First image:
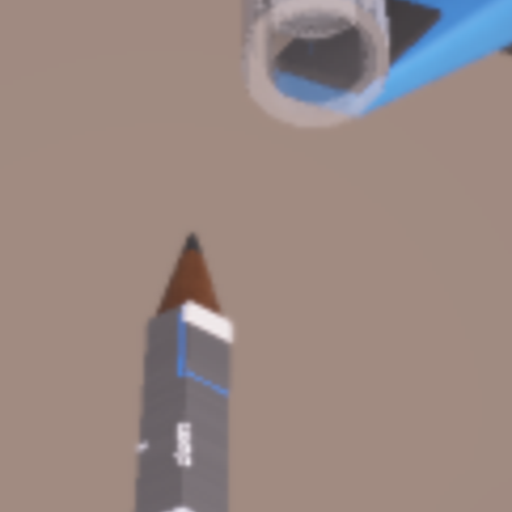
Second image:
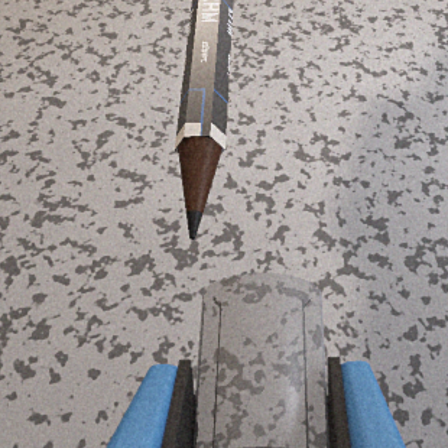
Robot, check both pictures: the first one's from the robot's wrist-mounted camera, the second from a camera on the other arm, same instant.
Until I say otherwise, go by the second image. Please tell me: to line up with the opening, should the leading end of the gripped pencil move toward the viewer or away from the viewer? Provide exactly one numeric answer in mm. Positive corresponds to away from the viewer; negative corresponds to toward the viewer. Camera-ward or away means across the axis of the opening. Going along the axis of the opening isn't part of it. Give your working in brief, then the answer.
The second image: leading end at (192, 238), opening at (262, 298)
The first image: leading end at (192, 236), opening at (315, 62)
Let g be the gap along the axis, d the offset away from the second image's camera, and s the offset to the right in the second image
s ≈ -12.5 mm
In the second image it looks 11.3 mm out along the axis: 0.92 g - 0.39 d - 0.03 s = 11.3
In the first image it looks -16.1 mm across the axis (right is positive): -1.0 d = -16.1
Solving: g = 18.7 mm, d = 16.1 mm
Answer: -16.1

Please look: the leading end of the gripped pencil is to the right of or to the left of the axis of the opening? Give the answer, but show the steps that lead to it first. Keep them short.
Leading end at (192, 238), opening at (262, 298)
Gap along the axis ≈ 18.7 mm
Pushed straight in, it lands at (183, 332)
Its miss has a component of 76.4 px to the left
Scale that way ≈ 6.11 px/mm
Offset = 76.4 / 6.11 = 12.5 mm
Answer: left
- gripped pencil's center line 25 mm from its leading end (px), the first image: (187, 359)
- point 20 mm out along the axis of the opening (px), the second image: (263, 190)
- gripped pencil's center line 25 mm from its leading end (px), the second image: (201, 136)
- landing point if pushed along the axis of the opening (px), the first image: (195, 157)
